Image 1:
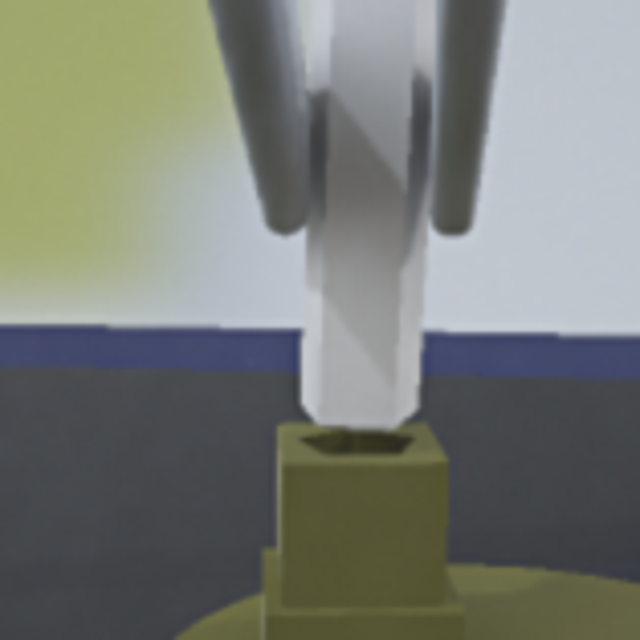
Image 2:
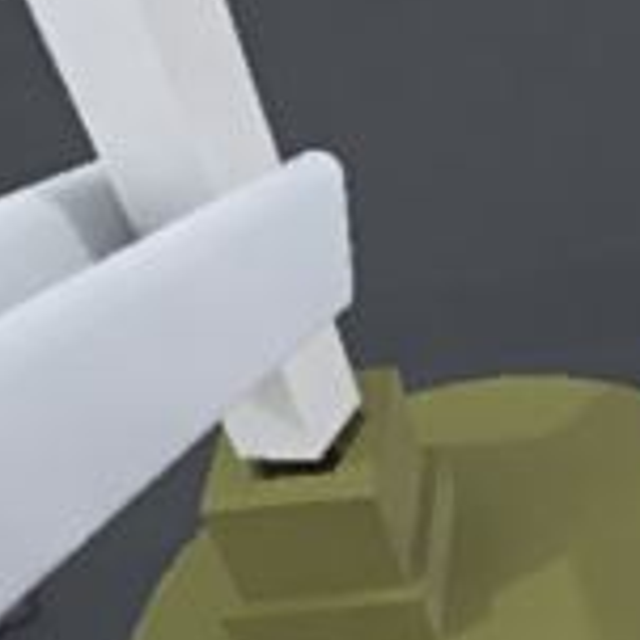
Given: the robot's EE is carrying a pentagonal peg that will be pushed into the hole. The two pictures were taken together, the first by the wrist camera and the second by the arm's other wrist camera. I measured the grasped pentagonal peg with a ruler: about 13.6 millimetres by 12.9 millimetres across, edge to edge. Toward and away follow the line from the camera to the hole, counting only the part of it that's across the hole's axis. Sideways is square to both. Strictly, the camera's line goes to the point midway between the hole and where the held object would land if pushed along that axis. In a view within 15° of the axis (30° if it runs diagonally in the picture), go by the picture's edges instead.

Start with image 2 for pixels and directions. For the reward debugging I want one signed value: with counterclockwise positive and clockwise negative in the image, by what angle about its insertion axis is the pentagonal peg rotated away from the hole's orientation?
-7°

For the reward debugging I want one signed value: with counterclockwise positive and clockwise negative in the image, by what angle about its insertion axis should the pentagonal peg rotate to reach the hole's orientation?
7°

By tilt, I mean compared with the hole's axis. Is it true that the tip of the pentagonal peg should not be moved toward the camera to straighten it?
No
